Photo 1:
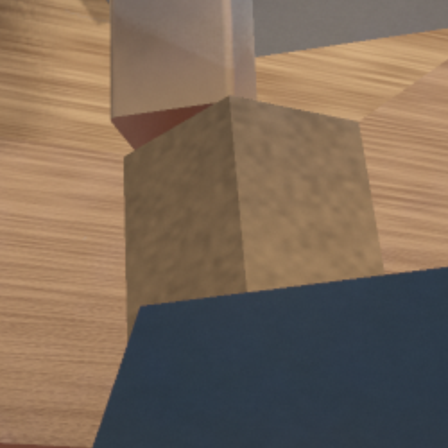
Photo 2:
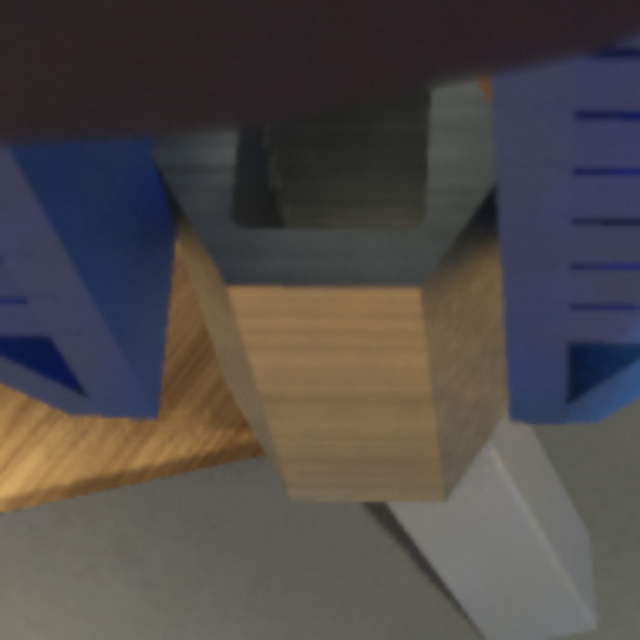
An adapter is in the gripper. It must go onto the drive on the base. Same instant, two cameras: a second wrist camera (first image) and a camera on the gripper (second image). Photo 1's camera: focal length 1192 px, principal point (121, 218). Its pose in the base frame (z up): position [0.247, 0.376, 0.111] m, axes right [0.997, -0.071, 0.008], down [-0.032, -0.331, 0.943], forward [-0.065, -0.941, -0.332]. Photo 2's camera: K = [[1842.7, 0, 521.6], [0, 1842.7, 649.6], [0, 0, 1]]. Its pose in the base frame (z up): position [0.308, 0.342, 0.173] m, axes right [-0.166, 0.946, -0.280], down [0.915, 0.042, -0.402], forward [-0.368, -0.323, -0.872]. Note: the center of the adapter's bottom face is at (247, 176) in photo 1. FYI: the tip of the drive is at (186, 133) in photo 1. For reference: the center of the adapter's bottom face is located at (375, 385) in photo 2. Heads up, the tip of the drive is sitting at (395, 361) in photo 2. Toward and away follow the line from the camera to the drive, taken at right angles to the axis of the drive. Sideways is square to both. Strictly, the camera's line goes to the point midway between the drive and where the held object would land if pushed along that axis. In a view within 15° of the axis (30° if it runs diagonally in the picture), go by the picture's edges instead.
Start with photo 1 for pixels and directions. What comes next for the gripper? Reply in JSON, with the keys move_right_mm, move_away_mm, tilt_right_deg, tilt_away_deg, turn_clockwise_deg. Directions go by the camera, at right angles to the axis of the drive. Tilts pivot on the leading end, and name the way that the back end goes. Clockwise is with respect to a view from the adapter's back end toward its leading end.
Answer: {"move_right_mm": -4.4, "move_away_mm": 0.9, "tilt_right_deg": -2, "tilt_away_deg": 16, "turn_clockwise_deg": -6}
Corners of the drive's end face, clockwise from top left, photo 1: (107, 117), (234, 100), (261, 148), (145, 163)
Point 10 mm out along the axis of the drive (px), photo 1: (190, 259)
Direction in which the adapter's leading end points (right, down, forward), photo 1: [-0.02, -0.81, 0.58]
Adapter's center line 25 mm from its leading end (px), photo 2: (333, 152)
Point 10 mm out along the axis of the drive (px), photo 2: (341, 275)
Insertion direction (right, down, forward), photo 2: [0.28, 0.40, 0.87]
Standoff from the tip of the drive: 4.0 mm
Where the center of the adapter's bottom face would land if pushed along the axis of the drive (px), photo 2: (396, 417)
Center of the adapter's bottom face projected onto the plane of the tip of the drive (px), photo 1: (245, 126)
